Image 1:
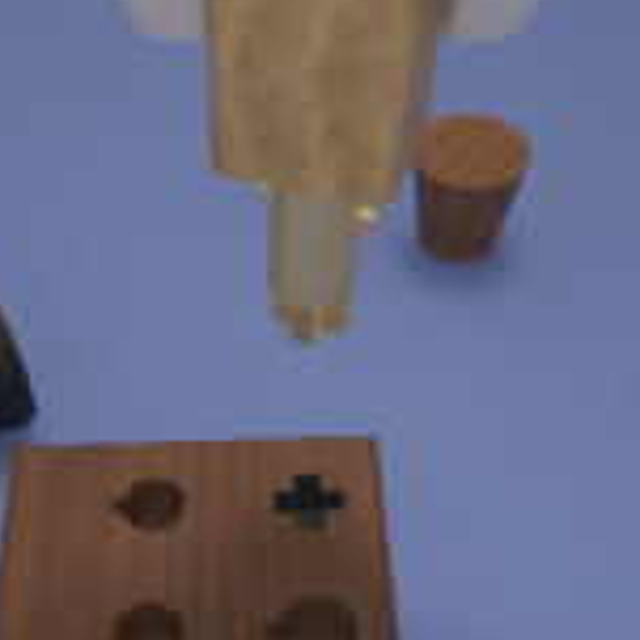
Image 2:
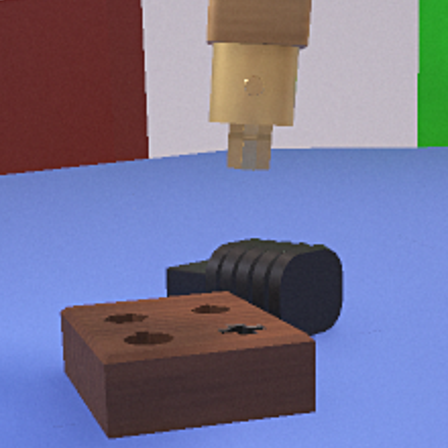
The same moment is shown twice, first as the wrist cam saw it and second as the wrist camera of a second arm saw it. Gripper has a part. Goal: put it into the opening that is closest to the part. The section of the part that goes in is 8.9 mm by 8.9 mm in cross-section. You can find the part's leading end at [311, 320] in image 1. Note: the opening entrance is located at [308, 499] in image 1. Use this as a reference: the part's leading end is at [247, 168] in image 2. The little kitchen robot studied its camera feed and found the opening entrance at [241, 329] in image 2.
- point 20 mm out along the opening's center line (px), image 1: [311, 411]
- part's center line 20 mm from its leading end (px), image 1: [320, 177]
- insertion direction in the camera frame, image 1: [0.04, 0.61, 0.79]
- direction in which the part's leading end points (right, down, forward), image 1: [0.00, 0.67, 0.74]
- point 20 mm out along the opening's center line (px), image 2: [239, 237]
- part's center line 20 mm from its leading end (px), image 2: [254, 70]
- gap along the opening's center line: 34 mm
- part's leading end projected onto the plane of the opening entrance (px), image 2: [251, 327]
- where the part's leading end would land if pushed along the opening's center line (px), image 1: [306, 486]
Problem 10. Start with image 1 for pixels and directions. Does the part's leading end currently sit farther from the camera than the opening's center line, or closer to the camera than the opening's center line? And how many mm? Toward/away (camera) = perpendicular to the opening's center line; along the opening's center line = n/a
2 mm farther
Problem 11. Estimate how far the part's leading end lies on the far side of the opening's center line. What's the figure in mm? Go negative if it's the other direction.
2
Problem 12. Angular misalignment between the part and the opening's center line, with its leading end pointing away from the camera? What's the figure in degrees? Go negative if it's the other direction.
-5
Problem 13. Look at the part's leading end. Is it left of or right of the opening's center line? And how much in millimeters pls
0 mm
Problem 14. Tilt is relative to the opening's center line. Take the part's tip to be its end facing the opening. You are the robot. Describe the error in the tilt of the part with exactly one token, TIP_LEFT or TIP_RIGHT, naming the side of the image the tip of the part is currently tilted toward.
TIP_LEFT
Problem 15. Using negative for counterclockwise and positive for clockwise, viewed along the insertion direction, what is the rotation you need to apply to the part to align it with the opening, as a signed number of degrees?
-19°
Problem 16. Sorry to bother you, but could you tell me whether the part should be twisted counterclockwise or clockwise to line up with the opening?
Counterclockwise
